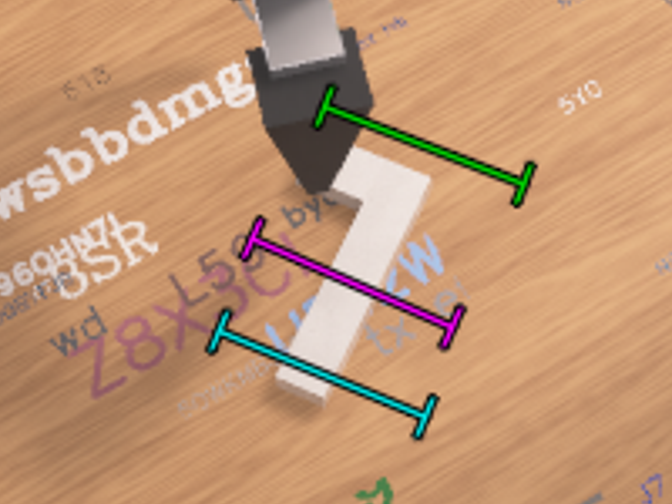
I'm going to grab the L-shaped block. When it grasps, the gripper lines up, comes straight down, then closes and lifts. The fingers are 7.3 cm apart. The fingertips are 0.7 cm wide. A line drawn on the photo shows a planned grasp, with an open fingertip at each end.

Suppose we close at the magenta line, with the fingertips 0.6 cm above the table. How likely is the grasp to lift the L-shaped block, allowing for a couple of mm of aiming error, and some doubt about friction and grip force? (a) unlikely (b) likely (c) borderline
b
